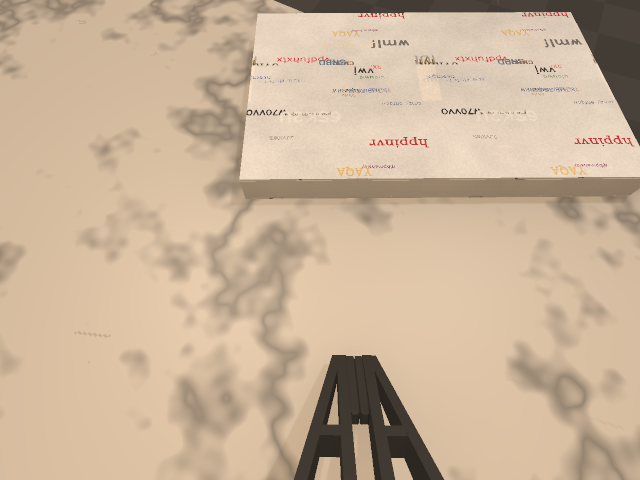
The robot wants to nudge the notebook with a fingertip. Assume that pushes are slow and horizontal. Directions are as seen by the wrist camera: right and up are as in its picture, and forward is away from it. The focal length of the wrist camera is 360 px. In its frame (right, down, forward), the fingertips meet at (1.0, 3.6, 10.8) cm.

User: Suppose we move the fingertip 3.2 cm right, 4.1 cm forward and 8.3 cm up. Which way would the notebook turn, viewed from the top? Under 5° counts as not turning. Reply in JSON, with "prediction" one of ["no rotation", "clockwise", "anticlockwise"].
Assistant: {"prediction": "no rotation"}
